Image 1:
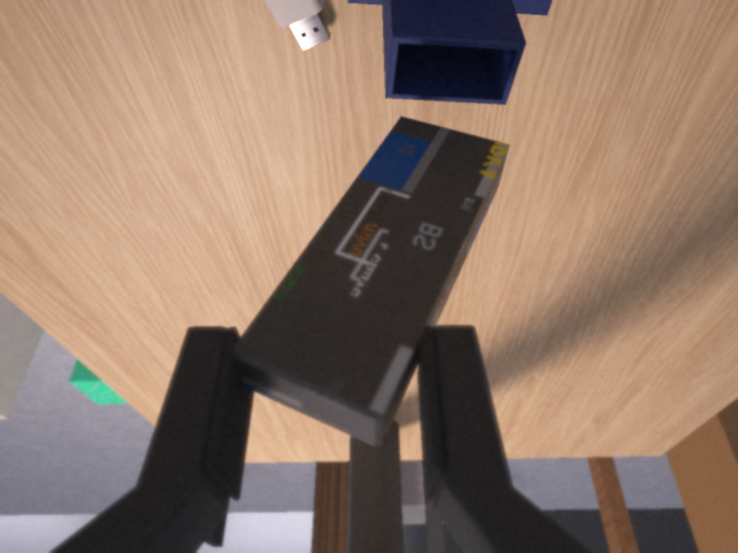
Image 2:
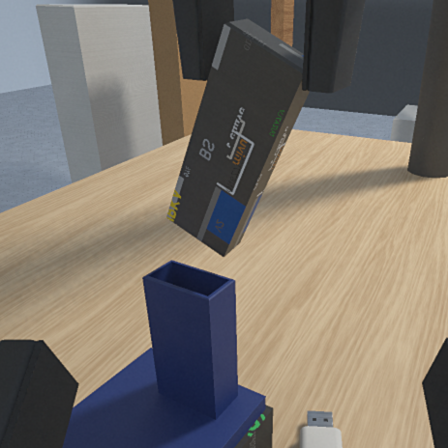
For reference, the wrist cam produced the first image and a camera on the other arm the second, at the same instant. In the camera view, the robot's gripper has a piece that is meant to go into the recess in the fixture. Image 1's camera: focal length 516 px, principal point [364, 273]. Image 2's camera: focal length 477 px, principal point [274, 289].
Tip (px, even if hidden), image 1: [451, 149]
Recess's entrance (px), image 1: [452, 73]
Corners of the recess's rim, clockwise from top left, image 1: [398, 42], [518, 50], [501, 100], [392, 94]
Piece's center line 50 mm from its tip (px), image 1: [353, 318]
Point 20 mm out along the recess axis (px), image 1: [462, 131]
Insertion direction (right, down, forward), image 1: [0.00, -0.81, 0.59]
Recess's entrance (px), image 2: [188, 277]
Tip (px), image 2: [203, 232]
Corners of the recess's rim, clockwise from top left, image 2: [148, 275], [171, 261], [229, 280], [207, 296]
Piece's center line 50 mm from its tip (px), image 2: [252, 101]
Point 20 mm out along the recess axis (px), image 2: [184, 224]
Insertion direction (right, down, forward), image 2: [-0.02, 0.85, 0.52]
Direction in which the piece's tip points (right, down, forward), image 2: [-0.37, 0.65, 0.66]
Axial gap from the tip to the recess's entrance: 13.3 mm
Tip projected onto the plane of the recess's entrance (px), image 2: [205, 265]
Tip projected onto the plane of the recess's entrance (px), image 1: [446, 111]
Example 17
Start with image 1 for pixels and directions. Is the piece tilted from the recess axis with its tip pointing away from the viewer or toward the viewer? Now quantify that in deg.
Away, 10.0°
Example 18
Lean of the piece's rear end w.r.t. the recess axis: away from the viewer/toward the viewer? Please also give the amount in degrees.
Toward, 10.0°
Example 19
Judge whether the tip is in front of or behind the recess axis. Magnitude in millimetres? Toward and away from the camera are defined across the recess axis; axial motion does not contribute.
Behind, 9.8 mm
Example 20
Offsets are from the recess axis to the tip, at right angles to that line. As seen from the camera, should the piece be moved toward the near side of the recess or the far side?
near
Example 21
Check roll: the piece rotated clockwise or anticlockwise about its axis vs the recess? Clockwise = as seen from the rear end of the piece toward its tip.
Anticlockwise
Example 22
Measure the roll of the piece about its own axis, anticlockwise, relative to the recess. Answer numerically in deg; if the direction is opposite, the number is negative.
4.5
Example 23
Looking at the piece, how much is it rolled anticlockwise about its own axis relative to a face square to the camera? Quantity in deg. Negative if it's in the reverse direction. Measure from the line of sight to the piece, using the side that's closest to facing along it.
17.5
